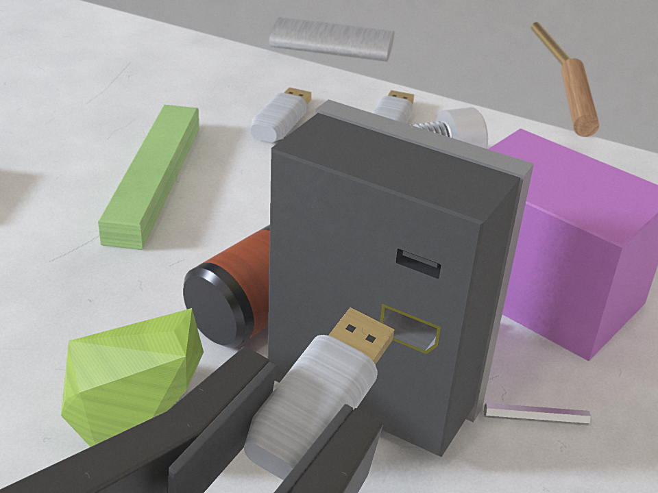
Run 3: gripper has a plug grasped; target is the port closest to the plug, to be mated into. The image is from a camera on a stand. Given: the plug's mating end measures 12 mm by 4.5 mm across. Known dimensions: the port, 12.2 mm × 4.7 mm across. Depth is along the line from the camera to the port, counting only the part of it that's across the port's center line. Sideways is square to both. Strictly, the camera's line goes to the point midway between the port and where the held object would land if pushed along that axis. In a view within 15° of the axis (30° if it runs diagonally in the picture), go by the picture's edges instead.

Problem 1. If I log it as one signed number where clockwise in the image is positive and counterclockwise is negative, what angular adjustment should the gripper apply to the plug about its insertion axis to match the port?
-7°
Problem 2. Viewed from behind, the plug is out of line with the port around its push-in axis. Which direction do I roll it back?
Counterclockwise
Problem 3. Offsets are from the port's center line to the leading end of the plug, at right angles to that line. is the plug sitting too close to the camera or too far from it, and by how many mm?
too far from the camera, 2 mm
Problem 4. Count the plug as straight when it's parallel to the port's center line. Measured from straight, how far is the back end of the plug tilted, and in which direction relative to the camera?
7°, away from the camera
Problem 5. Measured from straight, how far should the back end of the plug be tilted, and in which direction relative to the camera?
7°, toward the camera
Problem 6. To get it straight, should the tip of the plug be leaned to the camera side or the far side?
Lean it 7° to the far side.
